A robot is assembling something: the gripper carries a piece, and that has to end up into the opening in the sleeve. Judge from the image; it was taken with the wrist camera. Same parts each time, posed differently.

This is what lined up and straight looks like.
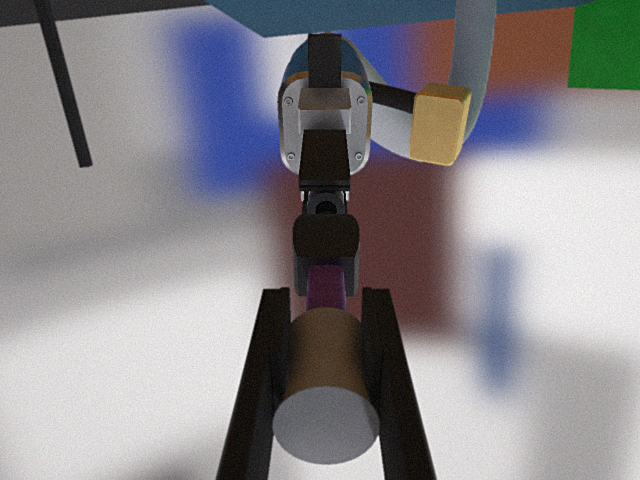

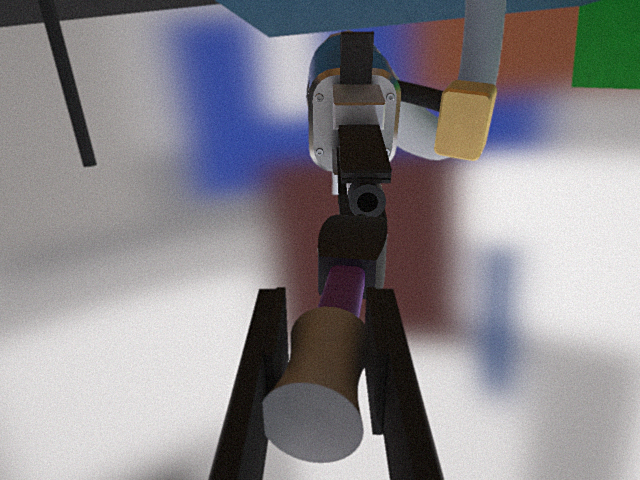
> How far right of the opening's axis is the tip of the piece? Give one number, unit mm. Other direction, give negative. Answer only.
-4
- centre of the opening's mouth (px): [367, 202]
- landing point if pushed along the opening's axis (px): [357, 206]

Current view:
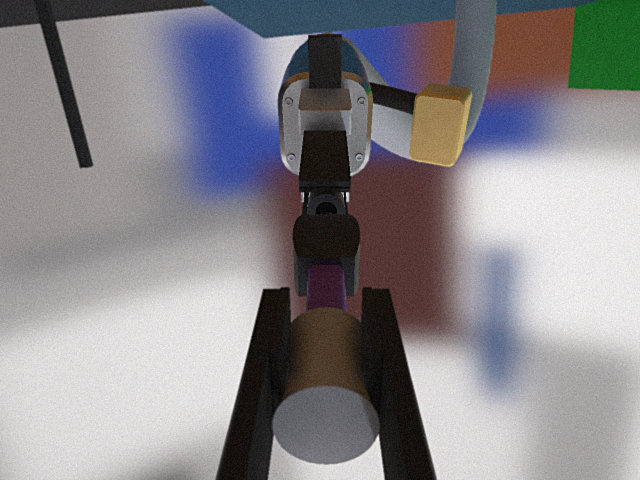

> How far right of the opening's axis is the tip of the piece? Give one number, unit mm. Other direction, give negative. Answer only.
0
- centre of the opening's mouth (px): [326, 212]
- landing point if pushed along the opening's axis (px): [326, 212]

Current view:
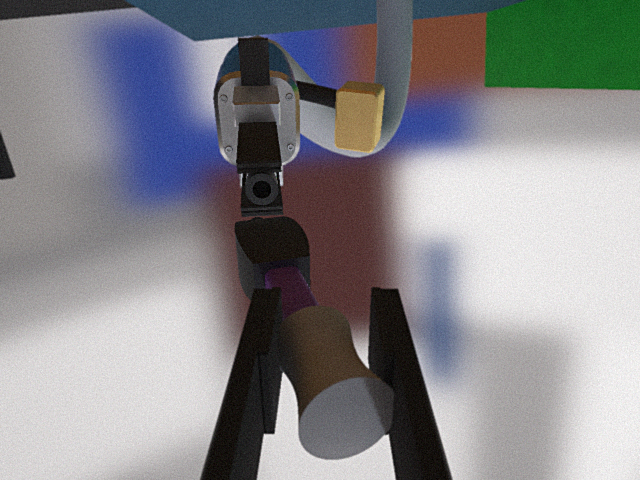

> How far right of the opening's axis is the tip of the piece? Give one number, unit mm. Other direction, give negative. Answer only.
-2
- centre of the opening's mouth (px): [261, 189]
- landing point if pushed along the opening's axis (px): [257, 189]

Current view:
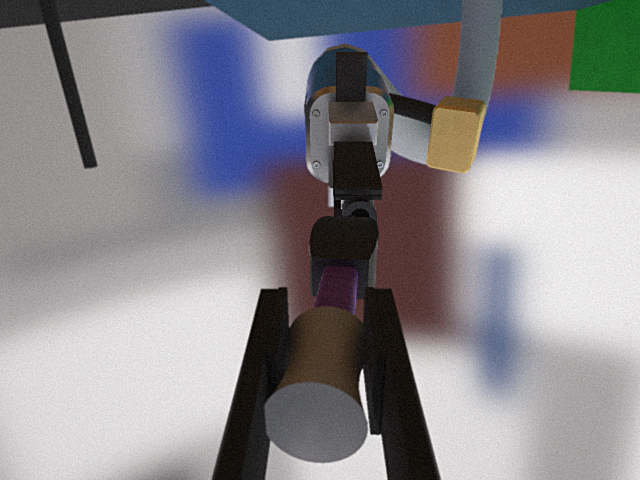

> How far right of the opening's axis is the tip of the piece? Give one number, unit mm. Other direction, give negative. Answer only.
-5
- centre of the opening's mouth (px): [359, 217]
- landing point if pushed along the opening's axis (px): [346, 200]

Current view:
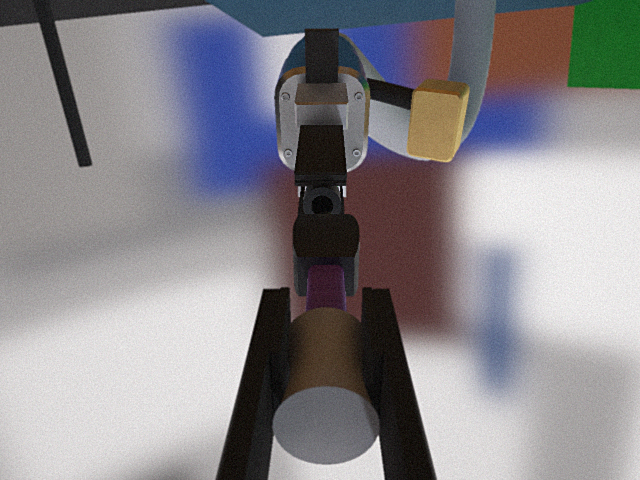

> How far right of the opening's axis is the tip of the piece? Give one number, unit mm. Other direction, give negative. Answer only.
2
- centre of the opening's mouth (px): [322, 205]
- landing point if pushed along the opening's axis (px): [325, 211]

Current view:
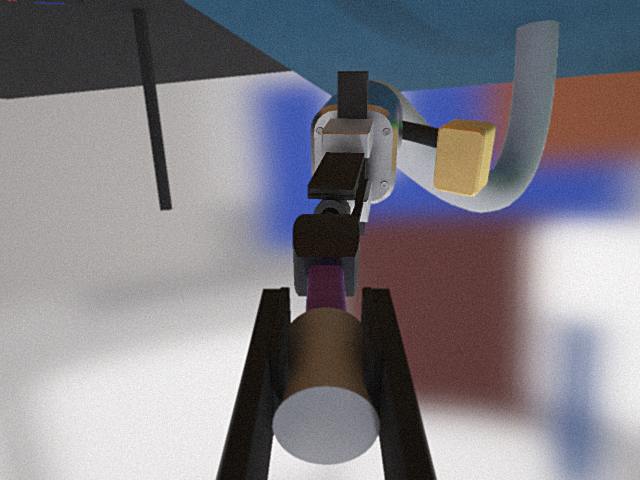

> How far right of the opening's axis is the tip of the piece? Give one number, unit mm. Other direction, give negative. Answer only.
2
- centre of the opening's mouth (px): [330, 217]
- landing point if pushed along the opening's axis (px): [334, 206]
